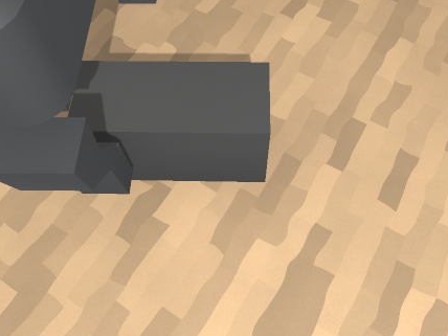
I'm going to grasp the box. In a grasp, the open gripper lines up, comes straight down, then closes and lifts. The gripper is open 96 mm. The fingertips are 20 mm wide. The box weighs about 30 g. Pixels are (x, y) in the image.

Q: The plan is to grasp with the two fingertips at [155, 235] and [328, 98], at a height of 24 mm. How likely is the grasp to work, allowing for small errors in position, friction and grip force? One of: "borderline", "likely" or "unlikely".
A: unlikely
